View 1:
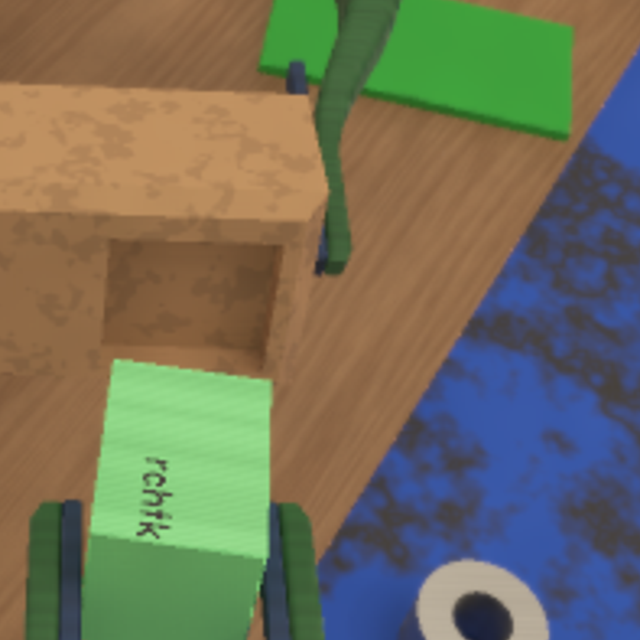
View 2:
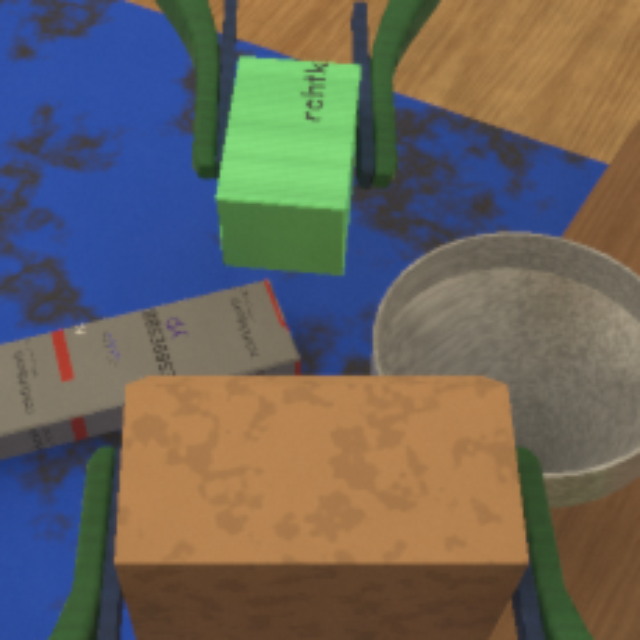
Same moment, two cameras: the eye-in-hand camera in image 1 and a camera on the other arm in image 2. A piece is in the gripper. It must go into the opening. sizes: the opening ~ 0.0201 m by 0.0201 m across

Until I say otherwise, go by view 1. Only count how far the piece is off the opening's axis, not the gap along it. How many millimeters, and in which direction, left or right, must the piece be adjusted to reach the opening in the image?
1.9 mm, right
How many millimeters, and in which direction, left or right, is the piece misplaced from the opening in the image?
1.9 mm, left
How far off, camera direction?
5.2 mm too close to the camera.
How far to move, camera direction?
5.2 mm away from the camera.
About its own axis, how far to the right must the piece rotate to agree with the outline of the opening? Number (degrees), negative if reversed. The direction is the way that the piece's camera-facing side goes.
-2
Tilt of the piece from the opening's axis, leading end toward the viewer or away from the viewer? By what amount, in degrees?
Away, 2°
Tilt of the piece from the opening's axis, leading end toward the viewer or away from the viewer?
Away
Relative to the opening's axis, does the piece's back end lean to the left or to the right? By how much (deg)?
Left, 7°
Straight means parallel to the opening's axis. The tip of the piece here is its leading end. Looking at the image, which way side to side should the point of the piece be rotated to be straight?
Left
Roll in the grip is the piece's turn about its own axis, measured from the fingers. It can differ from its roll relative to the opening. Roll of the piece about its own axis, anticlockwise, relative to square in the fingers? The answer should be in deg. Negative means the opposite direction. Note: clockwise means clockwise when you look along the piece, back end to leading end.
-5
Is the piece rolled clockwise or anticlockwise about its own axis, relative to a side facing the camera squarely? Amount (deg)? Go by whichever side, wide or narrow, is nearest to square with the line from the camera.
Clockwise, 4°
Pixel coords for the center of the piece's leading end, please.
(182, 424)
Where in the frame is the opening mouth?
(189, 308)
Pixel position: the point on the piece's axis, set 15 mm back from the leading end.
(173, 535)
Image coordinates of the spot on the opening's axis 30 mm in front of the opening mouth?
(207, 503)
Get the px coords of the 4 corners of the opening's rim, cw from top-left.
(109, 238), (285, 244), (262, 372), (99, 366)
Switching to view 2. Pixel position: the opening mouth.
(260, 427)
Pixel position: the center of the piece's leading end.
(281, 239)
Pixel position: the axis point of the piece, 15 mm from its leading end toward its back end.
(294, 144)
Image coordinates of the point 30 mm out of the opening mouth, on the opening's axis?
(260, 218)
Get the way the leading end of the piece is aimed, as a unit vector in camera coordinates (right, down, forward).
[-0.12, 0.83, -0.54]
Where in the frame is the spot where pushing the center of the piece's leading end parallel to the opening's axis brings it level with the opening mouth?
(283, 409)
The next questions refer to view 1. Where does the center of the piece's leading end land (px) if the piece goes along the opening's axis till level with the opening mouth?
(169, 275)
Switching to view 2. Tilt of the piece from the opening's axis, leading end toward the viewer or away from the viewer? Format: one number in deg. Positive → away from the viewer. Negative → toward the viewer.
1
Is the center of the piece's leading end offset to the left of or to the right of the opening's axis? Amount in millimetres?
Right, 2.7 mm
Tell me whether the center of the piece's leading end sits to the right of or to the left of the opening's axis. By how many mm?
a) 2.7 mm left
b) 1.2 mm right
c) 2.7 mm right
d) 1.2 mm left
c
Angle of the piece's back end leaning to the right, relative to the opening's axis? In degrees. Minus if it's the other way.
7
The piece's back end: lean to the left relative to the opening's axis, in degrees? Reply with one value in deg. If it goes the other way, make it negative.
-7
